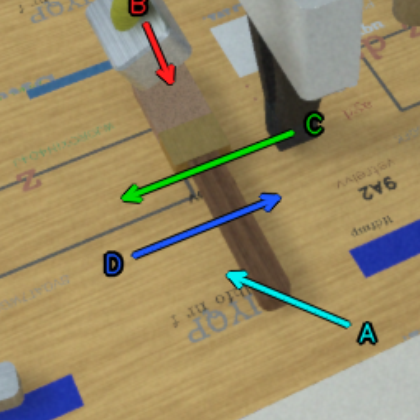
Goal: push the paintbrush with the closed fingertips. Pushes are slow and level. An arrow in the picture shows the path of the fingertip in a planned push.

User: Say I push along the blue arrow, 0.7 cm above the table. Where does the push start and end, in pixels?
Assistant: From (134, 255) to (277, 197)

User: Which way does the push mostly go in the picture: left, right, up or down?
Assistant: right

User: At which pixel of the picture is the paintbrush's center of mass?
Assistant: (206, 166)

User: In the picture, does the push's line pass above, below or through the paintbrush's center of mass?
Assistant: Below it

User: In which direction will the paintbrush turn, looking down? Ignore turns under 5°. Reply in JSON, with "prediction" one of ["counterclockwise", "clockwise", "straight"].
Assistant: {"prediction": "counterclockwise"}
